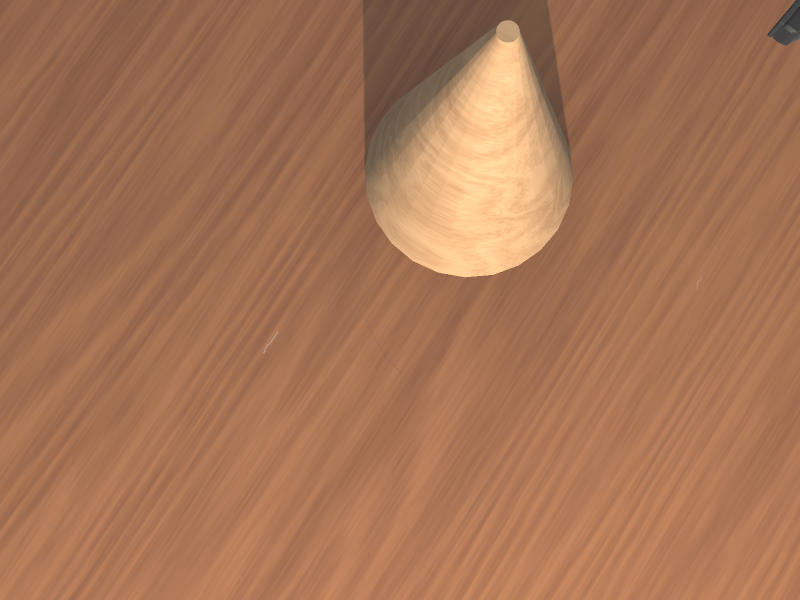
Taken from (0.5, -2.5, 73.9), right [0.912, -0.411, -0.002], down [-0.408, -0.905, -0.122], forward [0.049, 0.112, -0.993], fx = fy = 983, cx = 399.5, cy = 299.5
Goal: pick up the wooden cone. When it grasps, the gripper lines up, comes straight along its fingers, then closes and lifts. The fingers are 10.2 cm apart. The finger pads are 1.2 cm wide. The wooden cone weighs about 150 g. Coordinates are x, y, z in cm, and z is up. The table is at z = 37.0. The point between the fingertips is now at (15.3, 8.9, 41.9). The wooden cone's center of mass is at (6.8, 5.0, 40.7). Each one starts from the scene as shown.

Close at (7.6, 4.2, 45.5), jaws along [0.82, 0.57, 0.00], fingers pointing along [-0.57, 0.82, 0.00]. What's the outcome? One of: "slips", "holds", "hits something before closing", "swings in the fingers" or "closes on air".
slips

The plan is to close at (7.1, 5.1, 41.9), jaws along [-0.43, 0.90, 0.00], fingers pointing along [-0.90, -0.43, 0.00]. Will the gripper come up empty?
No

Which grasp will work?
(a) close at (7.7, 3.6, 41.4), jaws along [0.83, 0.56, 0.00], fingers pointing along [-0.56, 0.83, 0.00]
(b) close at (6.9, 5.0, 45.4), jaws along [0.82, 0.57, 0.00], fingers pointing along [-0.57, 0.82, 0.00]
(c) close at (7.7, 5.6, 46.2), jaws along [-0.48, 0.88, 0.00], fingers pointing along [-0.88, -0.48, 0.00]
(b)
